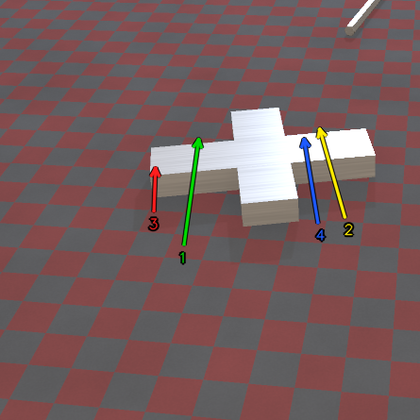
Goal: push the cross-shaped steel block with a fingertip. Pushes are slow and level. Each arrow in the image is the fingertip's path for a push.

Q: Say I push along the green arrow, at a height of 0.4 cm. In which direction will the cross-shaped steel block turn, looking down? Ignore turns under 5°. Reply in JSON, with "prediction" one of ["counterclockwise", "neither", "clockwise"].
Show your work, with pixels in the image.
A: The push goes from (184, 244) to (198, 139).
In the image, it goes mostly up.
The center of mass is at (262, 162).
The push's line passes left of the center of mass.
Pushing up, left of the center of mass, turns it clockwise.
Answer: {"prediction": "clockwise"}
